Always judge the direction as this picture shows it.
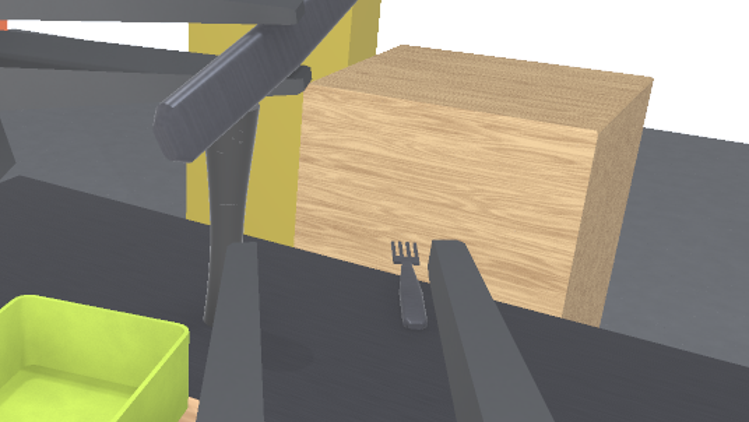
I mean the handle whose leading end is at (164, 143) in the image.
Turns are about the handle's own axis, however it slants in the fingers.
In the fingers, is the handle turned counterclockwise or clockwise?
Counterclockwise
